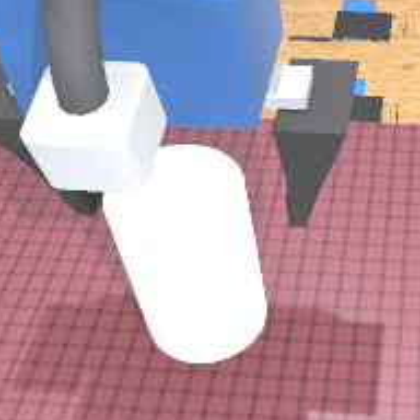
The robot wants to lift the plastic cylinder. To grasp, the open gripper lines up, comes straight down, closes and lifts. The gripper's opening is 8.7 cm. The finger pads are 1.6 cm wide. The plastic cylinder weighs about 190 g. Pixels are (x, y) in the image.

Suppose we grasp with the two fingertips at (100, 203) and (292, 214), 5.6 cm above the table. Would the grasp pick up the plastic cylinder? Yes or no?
Yes
